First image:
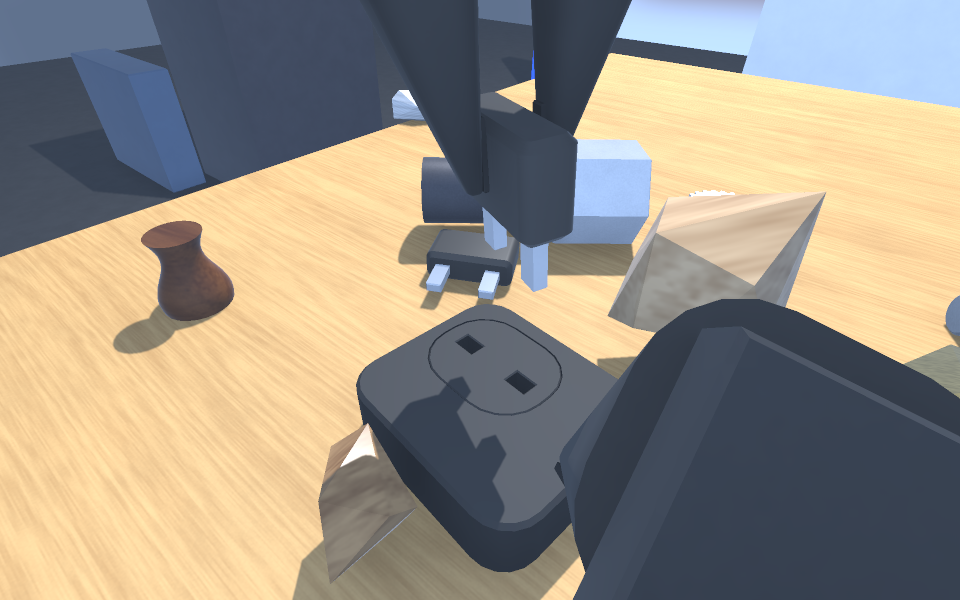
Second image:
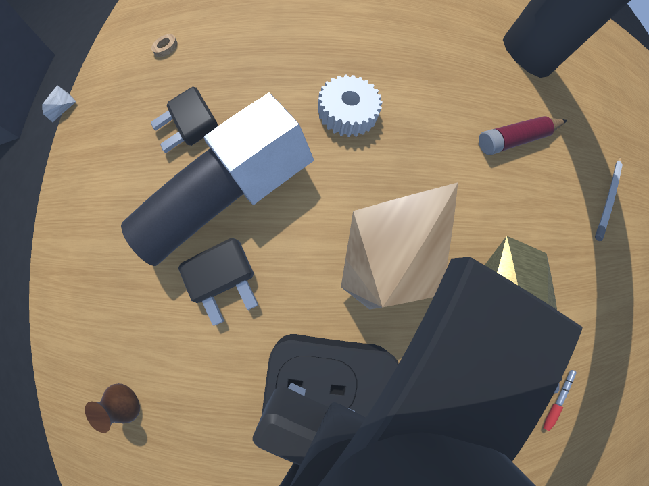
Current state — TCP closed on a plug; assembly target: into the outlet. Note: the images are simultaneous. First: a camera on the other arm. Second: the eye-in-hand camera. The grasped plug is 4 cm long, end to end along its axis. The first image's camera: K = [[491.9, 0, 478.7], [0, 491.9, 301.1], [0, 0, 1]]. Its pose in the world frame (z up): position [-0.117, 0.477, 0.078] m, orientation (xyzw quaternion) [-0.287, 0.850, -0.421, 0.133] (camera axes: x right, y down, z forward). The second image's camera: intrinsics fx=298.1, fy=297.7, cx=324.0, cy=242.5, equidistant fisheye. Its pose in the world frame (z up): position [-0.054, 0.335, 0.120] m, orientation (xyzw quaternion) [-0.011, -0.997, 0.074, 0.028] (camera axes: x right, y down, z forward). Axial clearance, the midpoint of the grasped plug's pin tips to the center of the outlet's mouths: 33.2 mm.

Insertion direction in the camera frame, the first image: [-0.02, 0.79, 0.61]
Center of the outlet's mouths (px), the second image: (316, 387)

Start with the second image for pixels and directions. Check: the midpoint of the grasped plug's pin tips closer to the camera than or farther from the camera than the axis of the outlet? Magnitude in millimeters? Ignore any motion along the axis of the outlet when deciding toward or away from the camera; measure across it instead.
5.8 mm closer

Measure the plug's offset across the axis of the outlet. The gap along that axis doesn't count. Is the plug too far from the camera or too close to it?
Too close to the camera, by 5.8 mm.
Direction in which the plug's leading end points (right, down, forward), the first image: [0.07, 0.78, 0.62]
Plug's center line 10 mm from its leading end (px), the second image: (320, 412)
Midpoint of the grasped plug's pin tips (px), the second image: (321, 400)

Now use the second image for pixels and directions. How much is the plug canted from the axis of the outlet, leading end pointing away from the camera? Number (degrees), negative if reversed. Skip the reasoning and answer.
-4

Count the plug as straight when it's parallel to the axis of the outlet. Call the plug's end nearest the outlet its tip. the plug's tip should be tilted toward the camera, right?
no
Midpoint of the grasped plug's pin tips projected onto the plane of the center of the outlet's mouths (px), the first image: (507, 353)

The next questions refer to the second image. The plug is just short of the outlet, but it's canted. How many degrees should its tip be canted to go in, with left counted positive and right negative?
+4°
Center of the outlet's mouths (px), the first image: (493, 362)

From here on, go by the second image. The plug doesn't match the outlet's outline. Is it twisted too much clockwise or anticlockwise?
clockwise
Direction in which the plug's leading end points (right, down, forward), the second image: [0.00, 0.08, 1.00]
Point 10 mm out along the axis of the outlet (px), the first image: (495, 337)
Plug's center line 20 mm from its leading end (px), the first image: (511, 195)

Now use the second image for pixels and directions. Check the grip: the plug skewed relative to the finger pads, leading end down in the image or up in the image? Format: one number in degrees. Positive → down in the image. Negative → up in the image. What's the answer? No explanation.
0
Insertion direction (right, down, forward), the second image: [-0.05, 0.15, 0.99]
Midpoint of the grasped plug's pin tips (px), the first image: (513, 263)
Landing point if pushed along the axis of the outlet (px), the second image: (318, 377)
